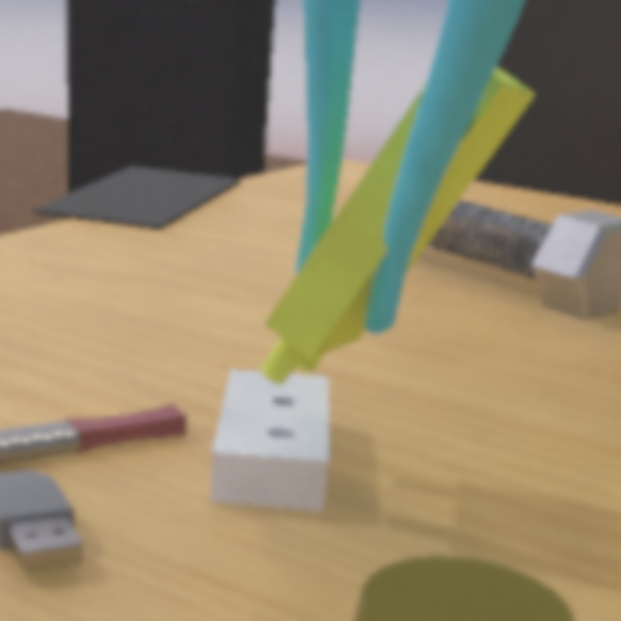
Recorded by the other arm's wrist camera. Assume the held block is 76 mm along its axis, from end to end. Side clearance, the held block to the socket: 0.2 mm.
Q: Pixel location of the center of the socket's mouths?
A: (283, 417)
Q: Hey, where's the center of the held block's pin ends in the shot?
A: (286, 371)
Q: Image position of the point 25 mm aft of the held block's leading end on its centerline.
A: (350, 279)
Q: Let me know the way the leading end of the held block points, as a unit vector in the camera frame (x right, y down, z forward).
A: [-0.52, 0.75, 0.41]
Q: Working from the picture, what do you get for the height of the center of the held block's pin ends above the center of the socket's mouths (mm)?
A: 12.4 mm
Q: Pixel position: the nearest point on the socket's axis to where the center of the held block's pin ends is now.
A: (287, 365)
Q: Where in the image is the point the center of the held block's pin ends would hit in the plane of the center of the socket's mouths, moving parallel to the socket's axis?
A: (282, 423)
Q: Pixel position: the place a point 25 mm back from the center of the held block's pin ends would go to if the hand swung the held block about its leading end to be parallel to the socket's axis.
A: (295, 261)
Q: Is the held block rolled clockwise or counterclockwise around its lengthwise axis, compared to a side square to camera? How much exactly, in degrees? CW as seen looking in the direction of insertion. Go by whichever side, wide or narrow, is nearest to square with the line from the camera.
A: Clockwise, 11 deg
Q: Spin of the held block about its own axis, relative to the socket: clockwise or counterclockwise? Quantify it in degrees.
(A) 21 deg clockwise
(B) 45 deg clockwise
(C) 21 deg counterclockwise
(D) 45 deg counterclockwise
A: A
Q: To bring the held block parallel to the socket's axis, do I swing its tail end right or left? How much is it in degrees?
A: Left, 29 deg
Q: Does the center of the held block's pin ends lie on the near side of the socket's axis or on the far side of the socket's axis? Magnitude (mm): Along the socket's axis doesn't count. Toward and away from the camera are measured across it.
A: Near side, 4.0 mm
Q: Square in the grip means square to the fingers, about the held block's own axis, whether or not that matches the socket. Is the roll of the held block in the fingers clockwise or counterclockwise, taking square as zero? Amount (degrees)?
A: Counterclockwise, 23 deg
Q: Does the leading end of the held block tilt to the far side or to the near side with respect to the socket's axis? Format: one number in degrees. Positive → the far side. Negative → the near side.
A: +1
